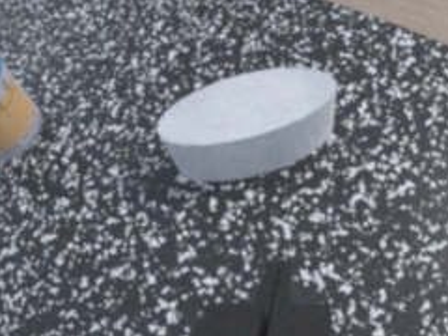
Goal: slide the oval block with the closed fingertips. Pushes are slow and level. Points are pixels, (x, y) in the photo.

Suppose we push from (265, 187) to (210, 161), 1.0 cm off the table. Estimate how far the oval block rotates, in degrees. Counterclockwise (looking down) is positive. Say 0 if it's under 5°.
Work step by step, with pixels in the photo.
In the photo, it goes mostly left.
The center of mass is at (251, 125). Projected to the push's height, it's at (253, 136).
The push's line passes below the center of mass.
Pushing left, below the center of mass, turns it clockwise.
Answer: -15
